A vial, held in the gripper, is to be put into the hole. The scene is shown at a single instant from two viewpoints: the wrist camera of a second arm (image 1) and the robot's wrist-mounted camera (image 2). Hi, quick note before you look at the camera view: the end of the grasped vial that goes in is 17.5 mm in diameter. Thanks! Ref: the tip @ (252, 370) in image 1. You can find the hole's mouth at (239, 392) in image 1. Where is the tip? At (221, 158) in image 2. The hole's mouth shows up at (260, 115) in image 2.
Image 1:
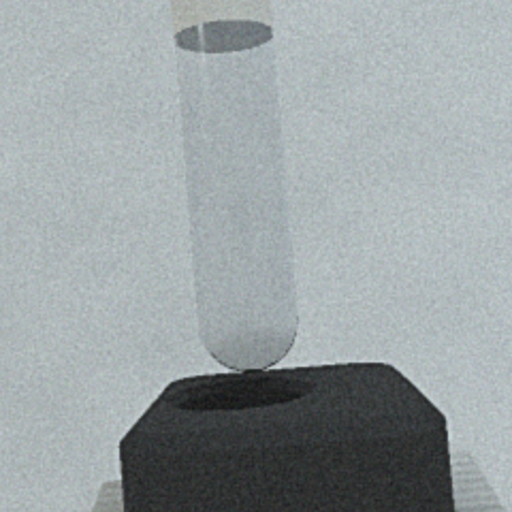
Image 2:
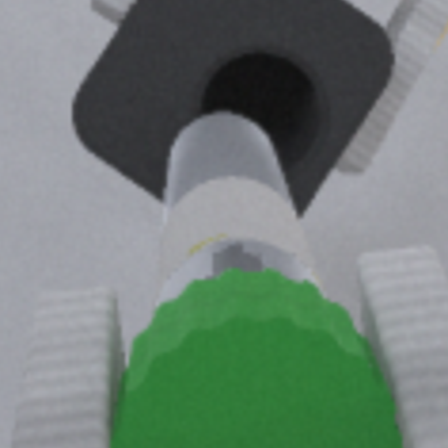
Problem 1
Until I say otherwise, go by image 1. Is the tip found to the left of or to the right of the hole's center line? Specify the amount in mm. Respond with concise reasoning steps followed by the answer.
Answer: Tip at (252, 370), hole at (239, 392)
Gap along the axis ≈ 1.8 mm
Pushed straight in, it lands at (253, 380)
Its miss has a component of 14.4 px right
Scale that way ≈ 6.1 px/mm
Offset = 14.4 / 6.1 = 2.4 mm
=> 2.4 mm right

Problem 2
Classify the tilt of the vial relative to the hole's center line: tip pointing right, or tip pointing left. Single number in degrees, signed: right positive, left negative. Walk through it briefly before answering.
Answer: Tip at (252, 370)
50 mm back along its center line: (227, 81)
If it were straight, that would be at (227, 81)
The difference has a component of 0.0 px left
At about 5.78 px/mm, that's 0.0 / 5.78 = 0.0 mm
Its tail end leans asin(0.0 / 50) = 0° that way
=> 0

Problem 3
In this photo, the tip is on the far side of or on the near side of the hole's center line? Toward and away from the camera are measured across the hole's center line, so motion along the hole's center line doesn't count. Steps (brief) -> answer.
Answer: Tip at (252, 370), hole at (239, 392)
Gap along the axis ≈ 1.8 mm
Pushed straight in, it lands at (253, 380)
Its miss has a component of 10.7 px to the far side
Scale that way ≈ 1.15 px/mm
Offset = 10.7 / 1.15 = 9.3 mm
=> Far side

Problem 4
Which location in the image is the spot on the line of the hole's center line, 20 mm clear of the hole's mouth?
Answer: (229, 265)

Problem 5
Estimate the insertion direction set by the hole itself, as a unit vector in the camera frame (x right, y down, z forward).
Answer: [0.09, 1.00, -0.03]

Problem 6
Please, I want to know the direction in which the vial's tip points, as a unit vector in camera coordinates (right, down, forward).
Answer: [0.09, 1.00, -0.03]

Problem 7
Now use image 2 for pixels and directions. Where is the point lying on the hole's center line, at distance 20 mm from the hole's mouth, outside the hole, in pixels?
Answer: (268, 136)

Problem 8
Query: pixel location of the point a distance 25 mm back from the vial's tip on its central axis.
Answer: (225, 191)

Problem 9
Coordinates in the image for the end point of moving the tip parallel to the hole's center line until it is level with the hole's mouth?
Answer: (221, 156)

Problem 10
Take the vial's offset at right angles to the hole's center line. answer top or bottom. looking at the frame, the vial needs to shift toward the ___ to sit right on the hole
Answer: top
